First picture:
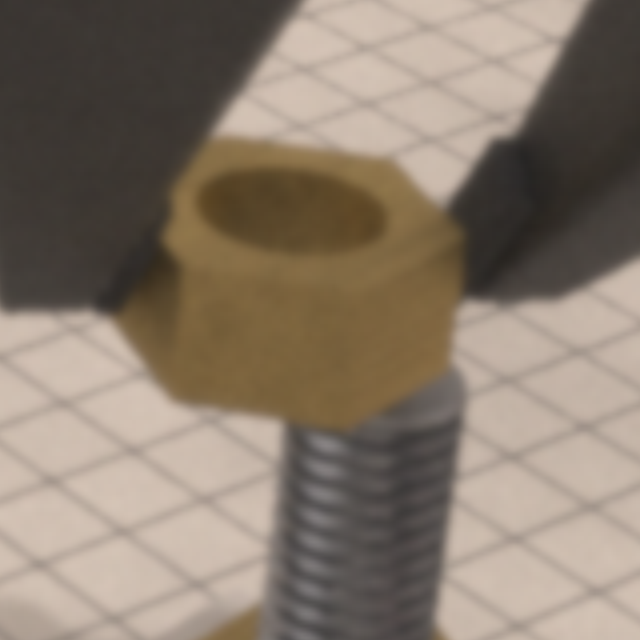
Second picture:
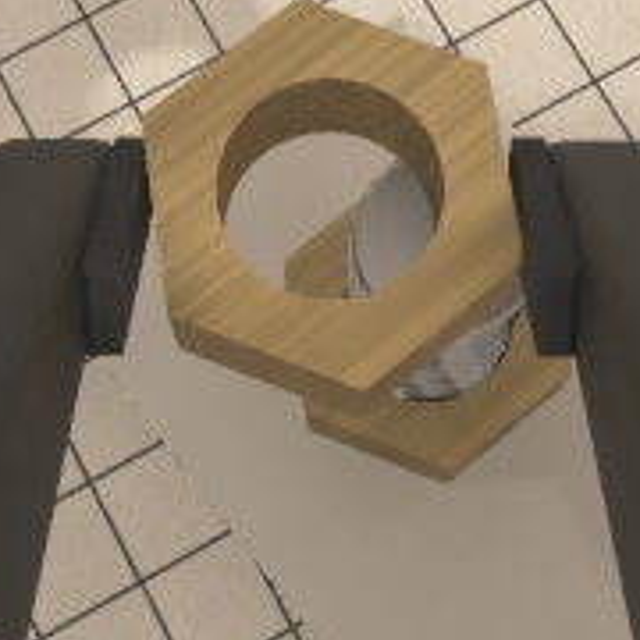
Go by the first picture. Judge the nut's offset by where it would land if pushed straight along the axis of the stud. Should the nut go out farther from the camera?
Yes

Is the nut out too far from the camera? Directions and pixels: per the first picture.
No

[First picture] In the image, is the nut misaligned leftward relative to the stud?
Yes

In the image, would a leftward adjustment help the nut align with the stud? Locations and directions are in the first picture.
No
